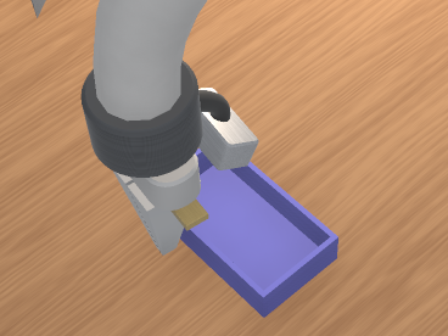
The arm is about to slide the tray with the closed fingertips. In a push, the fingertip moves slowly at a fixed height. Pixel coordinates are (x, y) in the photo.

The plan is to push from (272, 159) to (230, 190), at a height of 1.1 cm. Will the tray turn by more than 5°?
Yes
